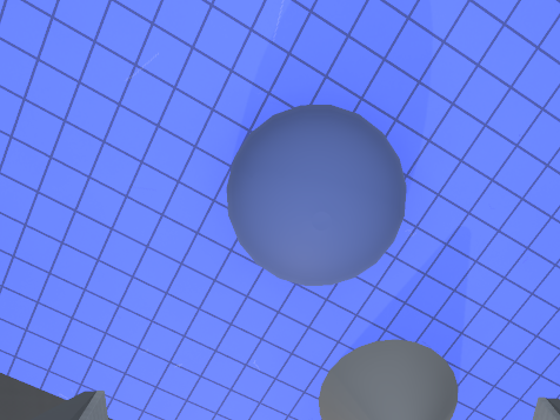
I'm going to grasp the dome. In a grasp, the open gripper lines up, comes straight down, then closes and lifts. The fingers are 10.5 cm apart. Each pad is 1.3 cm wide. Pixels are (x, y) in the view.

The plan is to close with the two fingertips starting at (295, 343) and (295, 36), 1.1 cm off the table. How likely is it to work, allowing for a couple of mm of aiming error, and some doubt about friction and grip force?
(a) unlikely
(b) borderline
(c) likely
c
